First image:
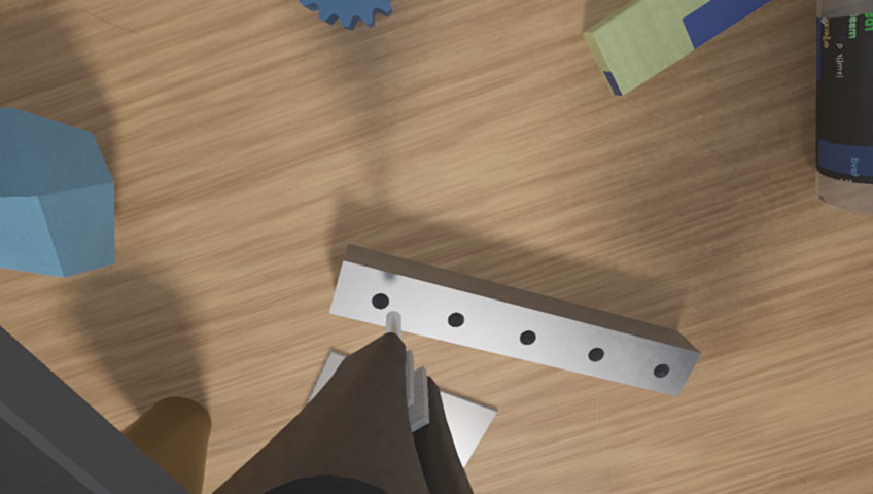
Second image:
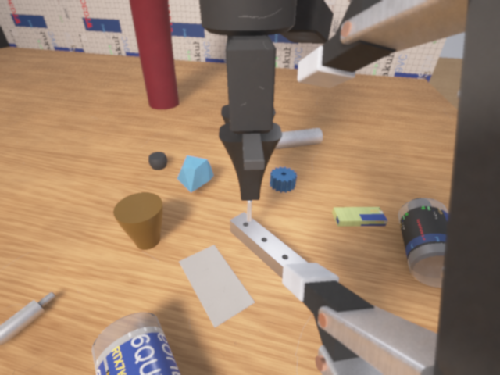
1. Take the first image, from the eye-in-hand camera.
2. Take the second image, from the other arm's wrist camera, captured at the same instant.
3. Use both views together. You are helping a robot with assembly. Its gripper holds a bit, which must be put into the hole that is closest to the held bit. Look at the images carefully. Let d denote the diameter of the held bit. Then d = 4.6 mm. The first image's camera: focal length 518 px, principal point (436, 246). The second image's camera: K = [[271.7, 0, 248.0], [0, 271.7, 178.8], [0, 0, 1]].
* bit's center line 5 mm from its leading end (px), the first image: (393, 324)
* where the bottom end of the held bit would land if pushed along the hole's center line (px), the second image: (249, 226)
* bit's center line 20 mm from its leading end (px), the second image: (249, 203)
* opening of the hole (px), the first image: (380, 301)
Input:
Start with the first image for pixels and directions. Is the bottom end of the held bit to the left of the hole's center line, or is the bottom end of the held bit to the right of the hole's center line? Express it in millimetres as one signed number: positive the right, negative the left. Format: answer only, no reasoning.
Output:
4.2
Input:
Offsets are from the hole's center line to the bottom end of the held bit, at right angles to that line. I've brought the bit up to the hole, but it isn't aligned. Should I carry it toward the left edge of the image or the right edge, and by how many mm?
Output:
The left edge, 4.2 mm
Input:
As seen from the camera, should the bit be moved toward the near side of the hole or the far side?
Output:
near
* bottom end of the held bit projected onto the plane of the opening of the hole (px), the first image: (393, 304)
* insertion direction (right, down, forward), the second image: [-0.02, 0.81, 0.59]
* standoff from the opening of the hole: 8.5 mm
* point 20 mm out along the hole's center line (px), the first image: (378, 332)
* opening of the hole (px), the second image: (245, 224)
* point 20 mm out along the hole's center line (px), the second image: (246, 208)
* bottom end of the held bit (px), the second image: (249, 220)
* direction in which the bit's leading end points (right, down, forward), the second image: [-0.02, 0.82, 0.57]
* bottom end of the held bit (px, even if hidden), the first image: (393, 316)
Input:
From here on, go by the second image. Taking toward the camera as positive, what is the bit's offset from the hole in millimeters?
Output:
3.1 mm
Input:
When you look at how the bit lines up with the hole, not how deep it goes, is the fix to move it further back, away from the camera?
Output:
Yes
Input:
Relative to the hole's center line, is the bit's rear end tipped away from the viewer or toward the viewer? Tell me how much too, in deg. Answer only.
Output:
away, 1°
